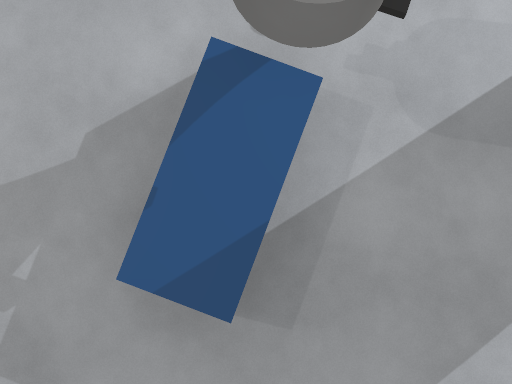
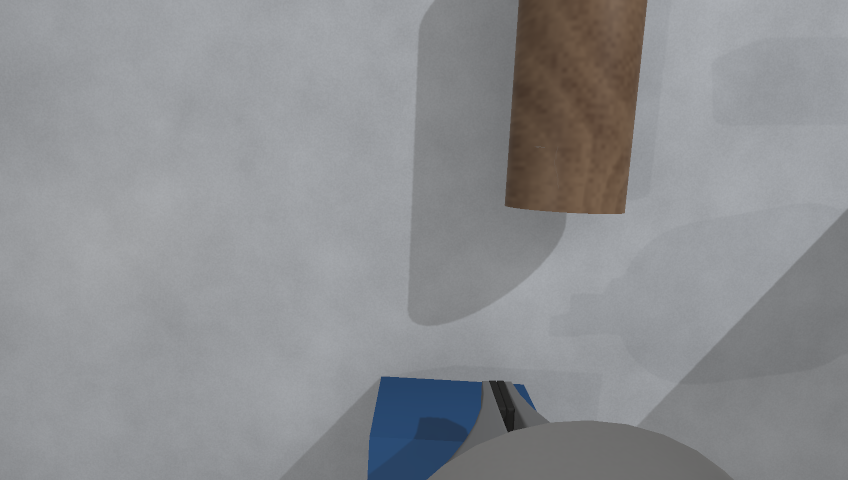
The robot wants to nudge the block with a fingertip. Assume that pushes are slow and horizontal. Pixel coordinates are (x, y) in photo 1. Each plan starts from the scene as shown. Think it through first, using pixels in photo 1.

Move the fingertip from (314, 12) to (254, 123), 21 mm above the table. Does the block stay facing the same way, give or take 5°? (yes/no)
Center of mass: (223, 181)
The line of the push goes through the center of mass.
That leaves almost no lever to turn it.
Answer: yes

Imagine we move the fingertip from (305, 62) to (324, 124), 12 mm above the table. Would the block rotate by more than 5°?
Center of mass: (223, 181)
Looking along the push, its line passes 63 mm left of the center of mass.
Pushing on the left turns it clockwise.
Answer: Yes

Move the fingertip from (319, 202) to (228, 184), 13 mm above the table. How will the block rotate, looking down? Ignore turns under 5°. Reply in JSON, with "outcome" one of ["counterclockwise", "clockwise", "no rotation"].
Center of mass: (223, 181)
The line of the push goes through the center of mass.
That leaves almost no lever to turn it.
Answer: {"outcome": "no rotation"}

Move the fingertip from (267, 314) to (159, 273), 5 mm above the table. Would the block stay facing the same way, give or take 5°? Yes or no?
Center of mass: (223, 181)
Looking along the push, its line passes 59 mm left of the center of mass.
Pushing on the left turns it clockwise.
Answer: No

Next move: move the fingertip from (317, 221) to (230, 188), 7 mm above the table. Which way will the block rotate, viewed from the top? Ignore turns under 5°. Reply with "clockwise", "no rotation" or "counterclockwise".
Center of mass: (223, 181)
Looking along the push, its line passes 1 mm left of the center of mass.
That leaves almost no lever to turn it.
Answer: no rotation

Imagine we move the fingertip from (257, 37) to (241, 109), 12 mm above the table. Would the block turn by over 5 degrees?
Center of mass: (223, 181)
Looking along the push, its line passes 1 mm left of the center of mass.
That leaves almost no lever to turn it.
Answer: No

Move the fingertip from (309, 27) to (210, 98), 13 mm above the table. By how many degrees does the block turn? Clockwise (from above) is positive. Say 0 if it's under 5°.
Center of mass: (223, 181)
Looking along the push, its line passes 43 mm right of the center of mass.
Pushing on the right turns it counterclockwise.
Answer: -14

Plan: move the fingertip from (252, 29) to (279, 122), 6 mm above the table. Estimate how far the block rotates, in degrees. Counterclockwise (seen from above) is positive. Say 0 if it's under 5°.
Center of mass: (223, 181)
Looking along the push, its line passes 39 mm left of the center of mass.
Pushing on the left turns it clockwise.
Answer: -10
